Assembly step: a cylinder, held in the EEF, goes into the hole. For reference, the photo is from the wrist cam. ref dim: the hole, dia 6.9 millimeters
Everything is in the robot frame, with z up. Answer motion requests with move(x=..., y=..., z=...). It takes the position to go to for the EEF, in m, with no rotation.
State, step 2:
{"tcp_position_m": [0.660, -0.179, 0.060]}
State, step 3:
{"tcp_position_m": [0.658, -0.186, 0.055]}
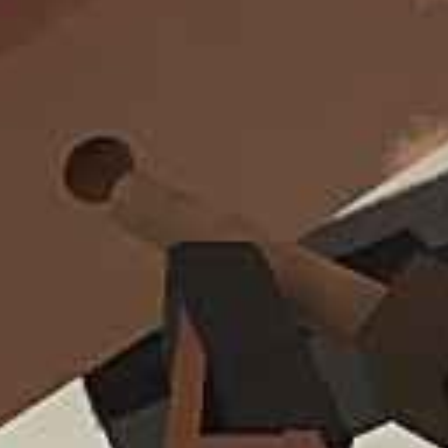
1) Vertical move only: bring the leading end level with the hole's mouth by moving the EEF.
move(x=0.658, y=-0.186, z=0.046)
